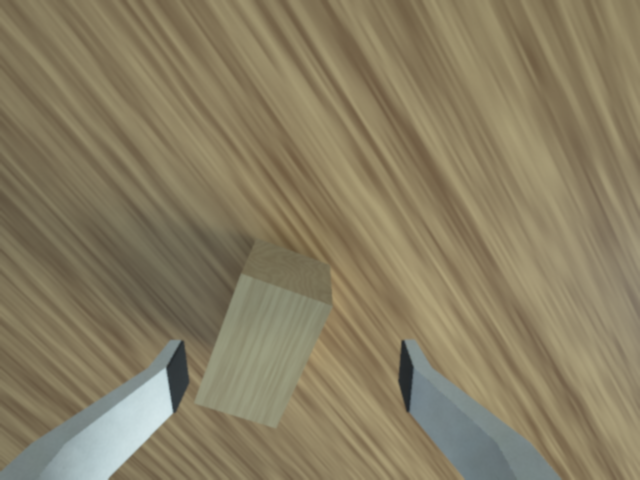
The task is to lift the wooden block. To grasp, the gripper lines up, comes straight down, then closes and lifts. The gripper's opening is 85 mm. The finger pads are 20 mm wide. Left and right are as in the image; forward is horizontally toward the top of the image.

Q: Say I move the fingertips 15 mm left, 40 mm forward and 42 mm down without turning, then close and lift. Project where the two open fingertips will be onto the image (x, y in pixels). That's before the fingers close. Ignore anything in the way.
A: [172, 232] and [355, 232]

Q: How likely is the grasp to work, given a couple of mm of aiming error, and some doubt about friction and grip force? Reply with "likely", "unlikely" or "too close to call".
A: unlikely

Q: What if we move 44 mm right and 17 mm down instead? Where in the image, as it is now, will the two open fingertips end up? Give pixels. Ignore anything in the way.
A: [298, 337] and [491, 336]

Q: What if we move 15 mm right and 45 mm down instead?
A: [244, 305] and [411, 305]

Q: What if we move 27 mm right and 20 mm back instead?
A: [257, 401] and [461, 401]

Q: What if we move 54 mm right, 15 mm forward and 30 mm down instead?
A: [322, 292] and [507, 292]

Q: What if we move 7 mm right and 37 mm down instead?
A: [225, 314] and [400, 314]

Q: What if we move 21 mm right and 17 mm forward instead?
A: [236, 324] and [456, 323]
